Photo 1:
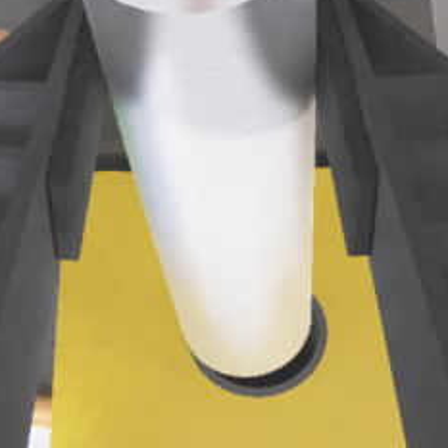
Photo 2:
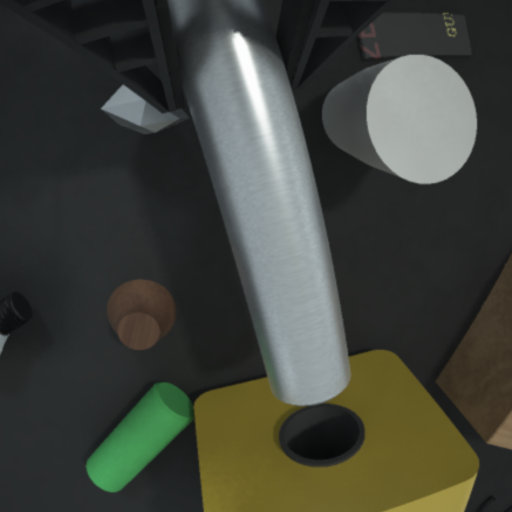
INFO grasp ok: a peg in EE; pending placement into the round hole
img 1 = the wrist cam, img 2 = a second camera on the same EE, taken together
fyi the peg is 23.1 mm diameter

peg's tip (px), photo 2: [311, 384]
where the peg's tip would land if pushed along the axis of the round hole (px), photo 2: [316, 443]
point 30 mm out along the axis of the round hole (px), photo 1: [263, 289]
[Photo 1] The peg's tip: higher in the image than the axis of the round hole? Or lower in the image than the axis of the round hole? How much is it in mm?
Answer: lower, 5 mm
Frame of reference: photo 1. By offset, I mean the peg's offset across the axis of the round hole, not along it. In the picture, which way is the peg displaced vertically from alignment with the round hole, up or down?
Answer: Down
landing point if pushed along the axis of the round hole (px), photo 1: [243, 352]
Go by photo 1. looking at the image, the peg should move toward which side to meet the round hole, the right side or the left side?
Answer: the right side
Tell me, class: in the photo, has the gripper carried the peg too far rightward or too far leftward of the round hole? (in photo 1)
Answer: It has carried it too far leftward.
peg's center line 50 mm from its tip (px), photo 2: [272, 212]
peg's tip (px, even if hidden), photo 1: [246, 321]
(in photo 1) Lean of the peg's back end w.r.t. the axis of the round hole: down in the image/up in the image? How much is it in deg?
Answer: up, 3 deg
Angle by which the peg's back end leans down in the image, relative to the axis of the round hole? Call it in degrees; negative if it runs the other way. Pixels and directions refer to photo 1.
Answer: -3
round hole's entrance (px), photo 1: [257, 331]
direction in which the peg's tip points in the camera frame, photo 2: [0.28, 0.86, 0.43]
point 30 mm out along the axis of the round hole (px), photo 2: [315, 357]
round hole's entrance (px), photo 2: [321, 431]
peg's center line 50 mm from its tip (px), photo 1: [230, 206]
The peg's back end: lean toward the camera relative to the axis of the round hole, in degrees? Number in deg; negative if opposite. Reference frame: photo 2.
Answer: -2
